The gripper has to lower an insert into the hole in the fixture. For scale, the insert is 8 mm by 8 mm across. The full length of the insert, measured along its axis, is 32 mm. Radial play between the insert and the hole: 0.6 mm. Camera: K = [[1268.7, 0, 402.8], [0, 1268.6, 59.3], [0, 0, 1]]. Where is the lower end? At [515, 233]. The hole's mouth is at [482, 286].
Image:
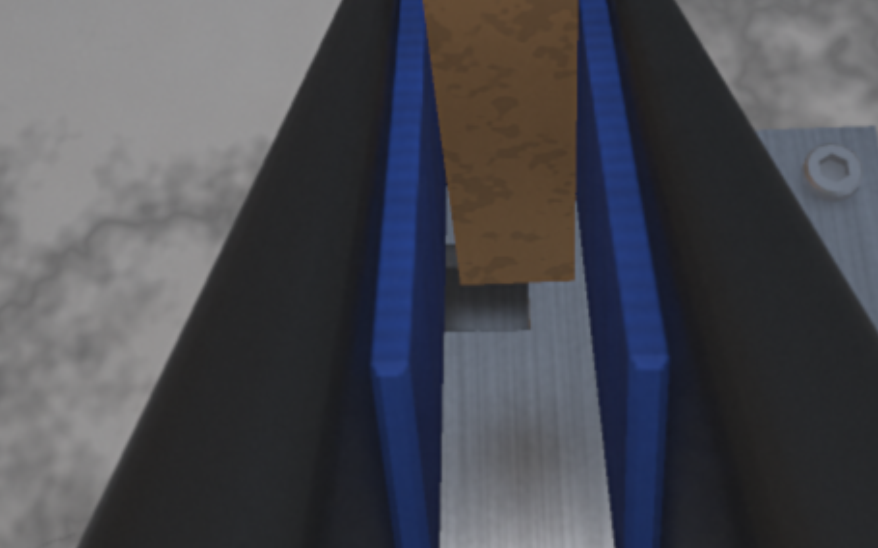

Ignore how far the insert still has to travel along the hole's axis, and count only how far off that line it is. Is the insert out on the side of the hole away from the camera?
No
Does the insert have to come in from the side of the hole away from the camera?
No
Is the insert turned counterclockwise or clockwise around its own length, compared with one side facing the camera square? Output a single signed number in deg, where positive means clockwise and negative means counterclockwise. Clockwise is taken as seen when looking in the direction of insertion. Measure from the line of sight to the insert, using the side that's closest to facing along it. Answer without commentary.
1
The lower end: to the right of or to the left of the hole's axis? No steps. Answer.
right
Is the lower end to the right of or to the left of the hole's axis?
right
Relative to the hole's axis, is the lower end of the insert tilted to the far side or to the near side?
near side
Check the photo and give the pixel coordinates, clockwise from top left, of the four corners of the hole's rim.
[438, 245], [525, 243], [529, 328], [438, 331]
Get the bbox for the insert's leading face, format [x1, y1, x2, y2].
[459, 184, 574, 284]
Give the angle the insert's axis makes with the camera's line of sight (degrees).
30
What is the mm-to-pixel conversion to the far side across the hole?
9.3
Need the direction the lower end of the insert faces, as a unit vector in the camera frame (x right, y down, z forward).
[0.10, 0.62, 0.78]
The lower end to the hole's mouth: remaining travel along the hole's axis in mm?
38.9 mm
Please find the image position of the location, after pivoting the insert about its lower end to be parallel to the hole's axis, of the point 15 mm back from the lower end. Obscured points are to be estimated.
[511, 148]
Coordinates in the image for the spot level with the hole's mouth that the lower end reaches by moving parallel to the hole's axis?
[521, 372]
